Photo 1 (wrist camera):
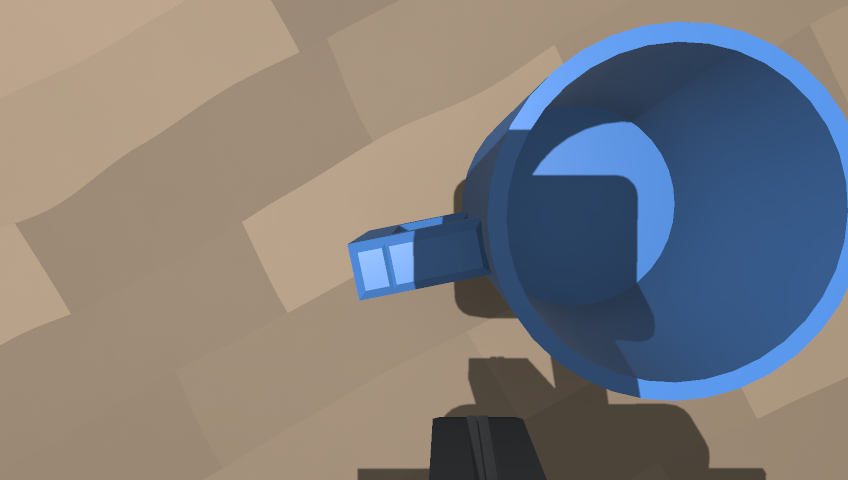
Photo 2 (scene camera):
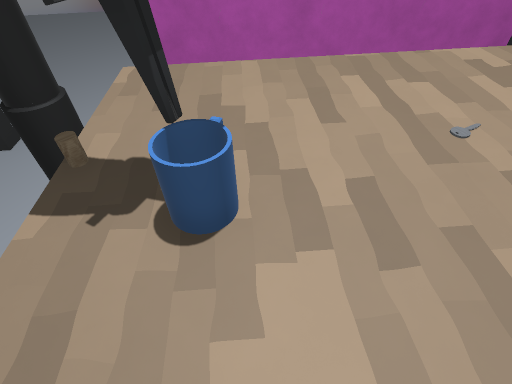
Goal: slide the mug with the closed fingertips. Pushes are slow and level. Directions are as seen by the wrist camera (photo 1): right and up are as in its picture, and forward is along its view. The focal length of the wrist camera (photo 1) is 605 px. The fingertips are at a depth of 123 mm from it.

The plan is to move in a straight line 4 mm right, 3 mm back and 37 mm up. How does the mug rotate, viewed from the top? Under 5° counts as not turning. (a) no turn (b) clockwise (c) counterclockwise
b

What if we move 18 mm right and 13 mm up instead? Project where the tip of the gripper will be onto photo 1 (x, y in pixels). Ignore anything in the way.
(565, 367)

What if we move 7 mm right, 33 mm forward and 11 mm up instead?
(494, 346)

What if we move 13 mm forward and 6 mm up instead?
(471, 385)
